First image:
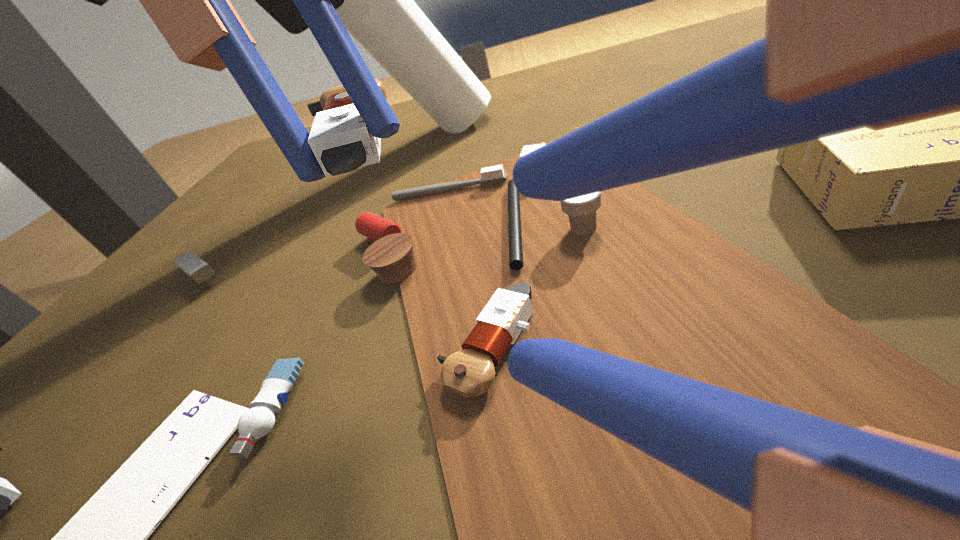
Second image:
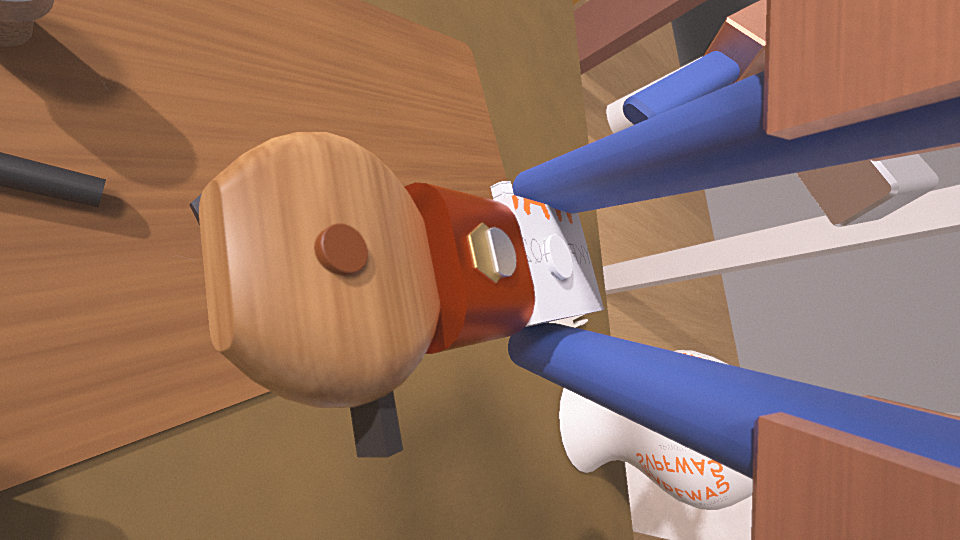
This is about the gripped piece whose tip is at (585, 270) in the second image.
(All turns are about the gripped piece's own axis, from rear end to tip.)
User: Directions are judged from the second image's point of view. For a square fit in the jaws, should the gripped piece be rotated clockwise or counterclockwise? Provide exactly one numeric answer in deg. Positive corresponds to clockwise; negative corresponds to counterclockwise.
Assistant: 17
